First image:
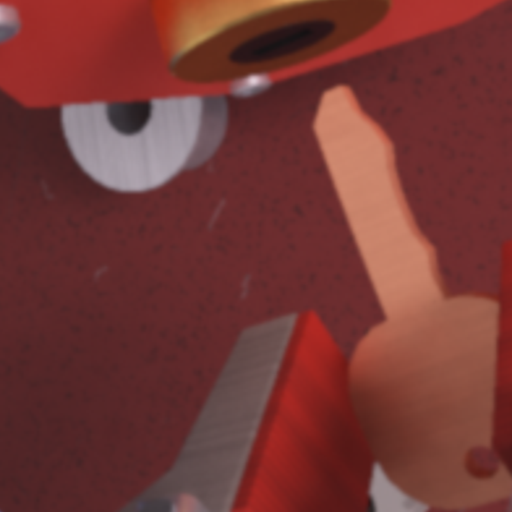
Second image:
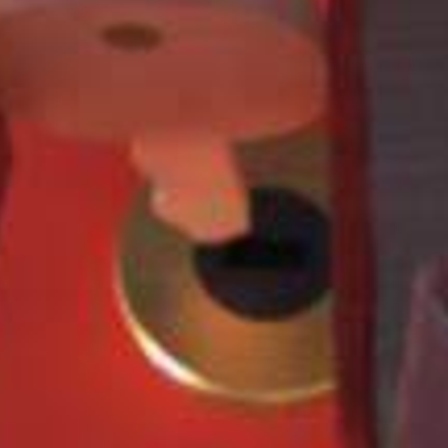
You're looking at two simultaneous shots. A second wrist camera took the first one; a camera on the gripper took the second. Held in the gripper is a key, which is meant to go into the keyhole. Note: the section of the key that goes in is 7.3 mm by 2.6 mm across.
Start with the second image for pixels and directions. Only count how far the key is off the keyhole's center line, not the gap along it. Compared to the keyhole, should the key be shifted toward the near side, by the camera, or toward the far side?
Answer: Toward the near side, 1.2 mm.
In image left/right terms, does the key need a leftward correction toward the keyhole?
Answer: No
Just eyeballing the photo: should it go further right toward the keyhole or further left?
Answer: It should go further right.
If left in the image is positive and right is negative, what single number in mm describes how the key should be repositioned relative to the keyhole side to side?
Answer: -4.3 mm
